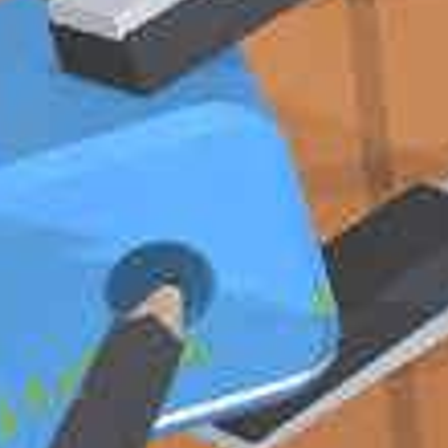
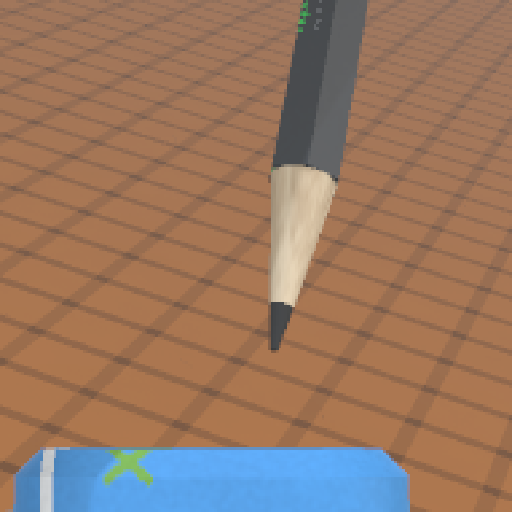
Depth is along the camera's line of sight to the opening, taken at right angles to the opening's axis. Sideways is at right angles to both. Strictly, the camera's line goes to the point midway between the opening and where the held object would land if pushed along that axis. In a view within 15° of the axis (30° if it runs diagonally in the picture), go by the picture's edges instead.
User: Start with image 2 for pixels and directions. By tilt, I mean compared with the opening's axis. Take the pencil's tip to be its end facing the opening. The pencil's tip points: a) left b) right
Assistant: a

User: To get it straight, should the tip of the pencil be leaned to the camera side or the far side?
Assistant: Lean it 18° to the far side.

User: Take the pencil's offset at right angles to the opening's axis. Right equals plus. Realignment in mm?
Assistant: -6.0 mm

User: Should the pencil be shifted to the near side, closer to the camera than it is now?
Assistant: No

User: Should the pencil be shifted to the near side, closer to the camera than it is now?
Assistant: No

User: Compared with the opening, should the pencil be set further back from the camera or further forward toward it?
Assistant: Further back
